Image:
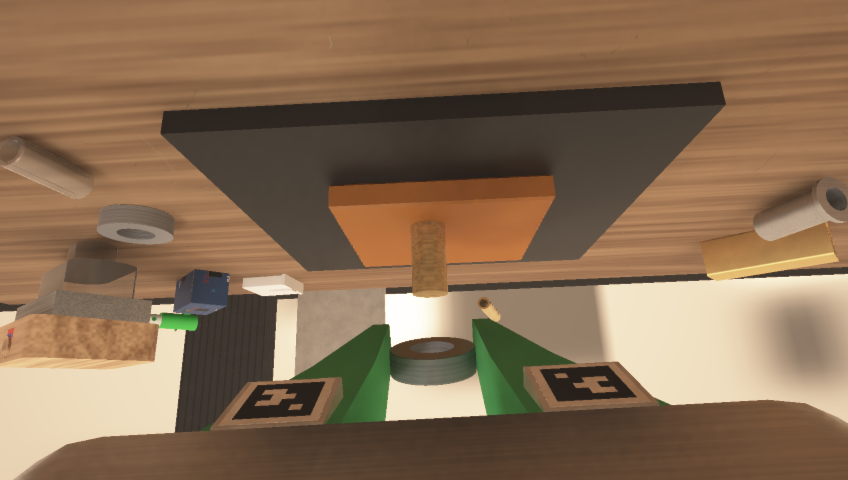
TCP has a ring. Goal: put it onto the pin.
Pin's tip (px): (430, 294)
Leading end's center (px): (432, 347)
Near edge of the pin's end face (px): (430, 290)
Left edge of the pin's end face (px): (412, 294)
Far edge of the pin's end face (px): (430, 297)
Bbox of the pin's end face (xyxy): [412, 290, 447, 297]
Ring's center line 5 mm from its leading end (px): (433, 362)
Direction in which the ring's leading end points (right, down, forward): [-0.06, -1.00, -0.04]
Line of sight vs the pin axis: 78°
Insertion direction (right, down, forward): [-0.03, -0.95, 0.30]
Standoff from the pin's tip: 19.9 mm
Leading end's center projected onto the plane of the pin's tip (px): (429, 287)
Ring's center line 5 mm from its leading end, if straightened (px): (432, 362)
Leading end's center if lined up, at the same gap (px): (432, 350)
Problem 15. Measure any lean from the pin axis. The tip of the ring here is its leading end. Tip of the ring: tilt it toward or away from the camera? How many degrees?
Away, 20°
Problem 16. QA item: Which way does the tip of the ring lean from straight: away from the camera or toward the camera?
The tip leans 20° toward the camera.
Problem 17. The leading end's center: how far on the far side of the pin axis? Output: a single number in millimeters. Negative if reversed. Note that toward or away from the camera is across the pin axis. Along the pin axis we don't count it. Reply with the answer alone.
-11.5
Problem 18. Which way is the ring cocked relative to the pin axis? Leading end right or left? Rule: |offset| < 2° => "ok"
ok
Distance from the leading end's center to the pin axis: 11.5 mm
